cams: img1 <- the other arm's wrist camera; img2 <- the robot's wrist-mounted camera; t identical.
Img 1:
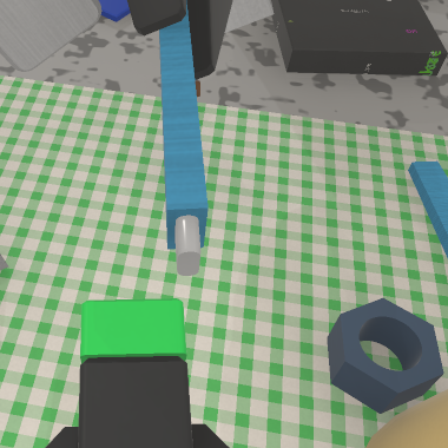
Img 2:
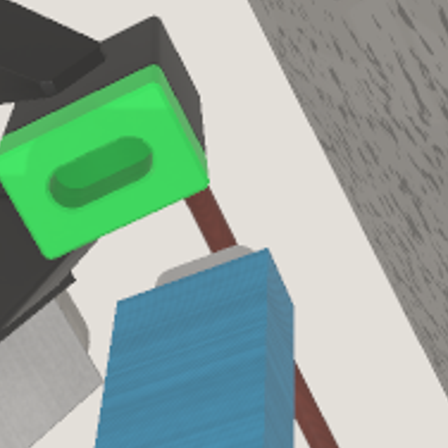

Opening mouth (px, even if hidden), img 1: x=132, y=327
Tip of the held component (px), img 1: x=188, y=264
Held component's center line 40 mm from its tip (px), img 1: x=174, y=50
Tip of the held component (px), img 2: x=207, y=273
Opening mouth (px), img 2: x=100, y=174
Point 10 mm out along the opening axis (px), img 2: x=95, y=215
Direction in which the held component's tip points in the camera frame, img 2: [0.08, -0.39, 0.92]
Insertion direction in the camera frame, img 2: [0.01, -0.36, 0.93]
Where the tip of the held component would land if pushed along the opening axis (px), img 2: x=202, y=219
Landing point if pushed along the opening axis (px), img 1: x=194, y=344
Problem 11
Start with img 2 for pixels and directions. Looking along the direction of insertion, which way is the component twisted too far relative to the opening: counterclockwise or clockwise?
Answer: clockwise
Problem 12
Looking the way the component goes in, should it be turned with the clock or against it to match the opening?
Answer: Against it
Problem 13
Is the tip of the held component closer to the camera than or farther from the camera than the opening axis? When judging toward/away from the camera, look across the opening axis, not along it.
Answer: Farther
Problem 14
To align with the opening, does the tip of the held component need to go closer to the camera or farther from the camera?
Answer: Closer
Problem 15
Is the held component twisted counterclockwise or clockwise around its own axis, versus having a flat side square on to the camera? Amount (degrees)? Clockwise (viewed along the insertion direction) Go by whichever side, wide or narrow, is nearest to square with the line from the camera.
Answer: Counterclockwise, 27°
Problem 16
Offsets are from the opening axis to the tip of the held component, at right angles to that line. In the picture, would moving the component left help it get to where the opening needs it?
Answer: Yes
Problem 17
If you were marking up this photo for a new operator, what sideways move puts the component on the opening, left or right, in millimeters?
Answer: Left, 10 mm
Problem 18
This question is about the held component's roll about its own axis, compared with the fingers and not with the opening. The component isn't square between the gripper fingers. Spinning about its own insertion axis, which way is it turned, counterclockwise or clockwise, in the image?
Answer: counterclockwise
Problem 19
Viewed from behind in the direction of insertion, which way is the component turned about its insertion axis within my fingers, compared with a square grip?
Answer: Anticlockwise
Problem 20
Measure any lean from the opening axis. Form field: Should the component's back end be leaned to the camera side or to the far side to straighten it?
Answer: The back end should be leaned 2° to the camera side.
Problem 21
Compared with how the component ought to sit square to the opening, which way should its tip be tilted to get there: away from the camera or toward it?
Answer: Away from the camera
